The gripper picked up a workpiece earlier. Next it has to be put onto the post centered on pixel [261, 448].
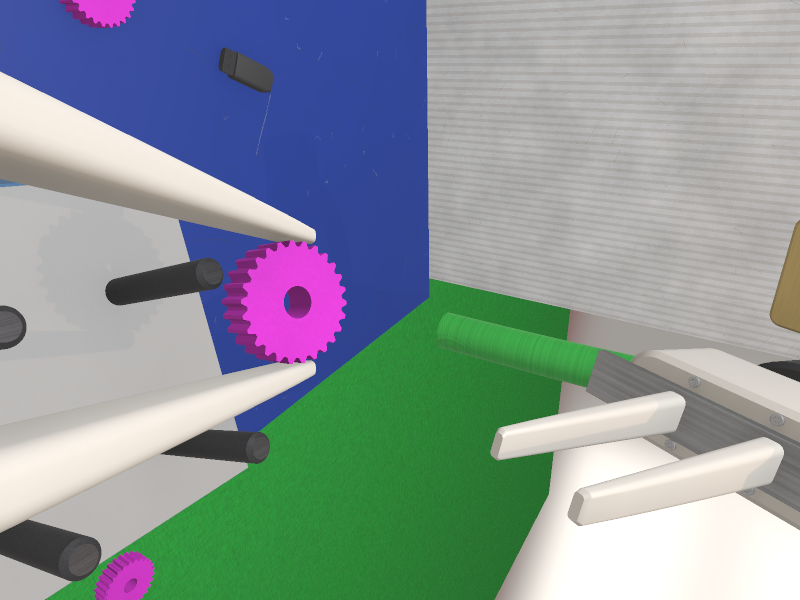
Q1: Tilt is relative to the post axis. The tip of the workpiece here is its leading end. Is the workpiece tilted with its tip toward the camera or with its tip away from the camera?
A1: It's tilted 11° with its tip away from the camera.

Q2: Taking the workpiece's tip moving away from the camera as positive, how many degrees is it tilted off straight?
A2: 11°

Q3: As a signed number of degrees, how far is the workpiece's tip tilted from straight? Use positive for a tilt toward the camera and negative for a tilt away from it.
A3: -11°

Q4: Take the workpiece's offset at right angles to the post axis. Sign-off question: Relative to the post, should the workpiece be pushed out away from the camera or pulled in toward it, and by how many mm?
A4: In toward the camera, 3 mm

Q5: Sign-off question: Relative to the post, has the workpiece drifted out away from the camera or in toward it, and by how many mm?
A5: Out away from the camera, 3 mm

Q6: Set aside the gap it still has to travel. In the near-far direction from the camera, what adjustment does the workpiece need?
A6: Move it nearer the camera.

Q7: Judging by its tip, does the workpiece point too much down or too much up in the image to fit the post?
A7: up

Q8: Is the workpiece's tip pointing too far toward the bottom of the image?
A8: No

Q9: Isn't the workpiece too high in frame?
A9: Yes

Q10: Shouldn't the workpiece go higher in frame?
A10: No
